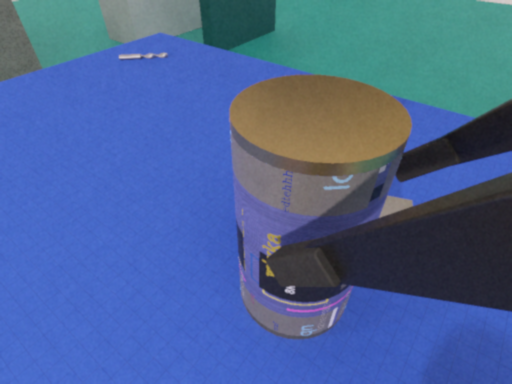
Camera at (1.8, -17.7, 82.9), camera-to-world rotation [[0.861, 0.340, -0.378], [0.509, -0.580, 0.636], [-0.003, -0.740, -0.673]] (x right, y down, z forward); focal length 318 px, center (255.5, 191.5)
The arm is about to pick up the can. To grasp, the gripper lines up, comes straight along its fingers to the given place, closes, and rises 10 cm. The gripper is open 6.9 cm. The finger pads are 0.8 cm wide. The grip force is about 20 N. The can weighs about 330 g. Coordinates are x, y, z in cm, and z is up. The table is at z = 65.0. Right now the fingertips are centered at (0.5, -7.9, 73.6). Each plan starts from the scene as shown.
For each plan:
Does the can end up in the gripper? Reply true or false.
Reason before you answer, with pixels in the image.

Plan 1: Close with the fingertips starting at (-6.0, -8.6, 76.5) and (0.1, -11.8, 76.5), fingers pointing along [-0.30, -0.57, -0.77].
Open fingertips: (205, 112) and (312, 216)
Their height above the table: 11.5 cm
Way in: clear.
The fingers overlap it by 1.2 cm from their tips.
They meet a corner or a slope.
That's too steep for friction to hold.
Answer: false

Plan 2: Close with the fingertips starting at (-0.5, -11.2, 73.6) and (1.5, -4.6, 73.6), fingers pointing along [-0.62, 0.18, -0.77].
Open fingertips: (292, 257) and (393, 173)
Their height above the table: 8.6 cm
Way in: clear.
The fingers overlap it by 2.1 cm from their tips.
They meet a corner or a slope.
That's too steep for friction to hold.
Answer: false
